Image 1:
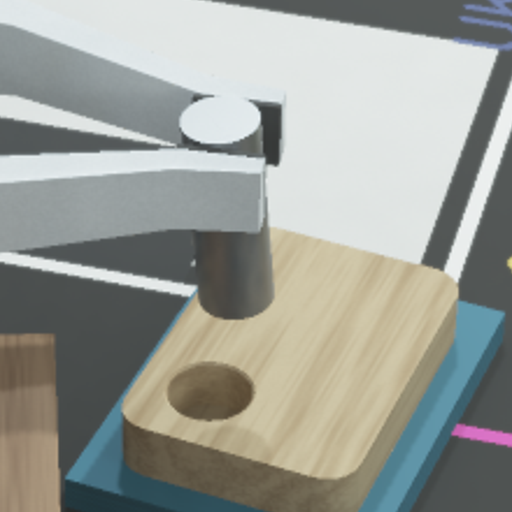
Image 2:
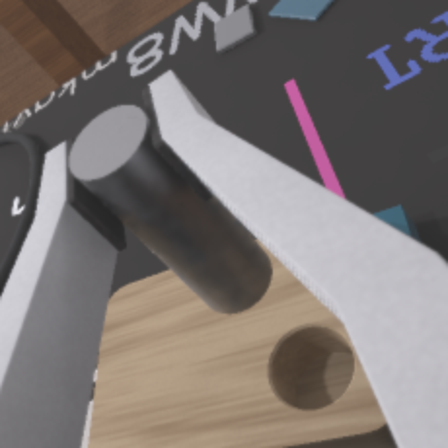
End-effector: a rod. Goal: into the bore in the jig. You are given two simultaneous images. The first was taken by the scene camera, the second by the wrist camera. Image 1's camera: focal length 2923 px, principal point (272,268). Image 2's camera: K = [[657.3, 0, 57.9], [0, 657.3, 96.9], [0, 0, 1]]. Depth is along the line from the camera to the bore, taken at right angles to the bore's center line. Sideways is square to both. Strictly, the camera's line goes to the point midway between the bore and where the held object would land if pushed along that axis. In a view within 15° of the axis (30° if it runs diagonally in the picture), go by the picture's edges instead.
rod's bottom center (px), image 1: (236,295)
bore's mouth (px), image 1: (209,390)
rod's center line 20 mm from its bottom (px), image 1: (228,214)
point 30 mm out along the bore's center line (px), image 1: (210,272)
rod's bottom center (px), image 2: (235,277)
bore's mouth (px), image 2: (309,365)
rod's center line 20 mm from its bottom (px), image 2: (179,218)
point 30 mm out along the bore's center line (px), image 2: (228,280)
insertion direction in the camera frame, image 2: [0.64, 0.66, 0.40]
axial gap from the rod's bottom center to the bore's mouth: 2.5 cm
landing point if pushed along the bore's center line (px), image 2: (299,344)
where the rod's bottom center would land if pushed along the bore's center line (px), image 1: (234,392)
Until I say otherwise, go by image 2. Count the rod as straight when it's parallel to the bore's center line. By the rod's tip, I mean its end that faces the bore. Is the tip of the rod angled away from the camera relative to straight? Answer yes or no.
yes
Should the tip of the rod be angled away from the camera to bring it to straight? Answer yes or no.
no
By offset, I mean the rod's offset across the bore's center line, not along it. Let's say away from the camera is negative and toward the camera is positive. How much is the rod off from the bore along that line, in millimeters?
-5 mm
